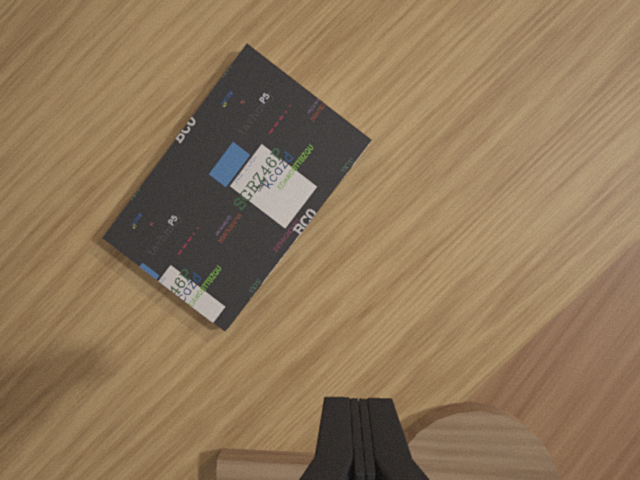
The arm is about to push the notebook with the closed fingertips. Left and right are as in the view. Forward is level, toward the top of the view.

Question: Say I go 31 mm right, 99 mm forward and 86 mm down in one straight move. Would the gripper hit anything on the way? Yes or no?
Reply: No
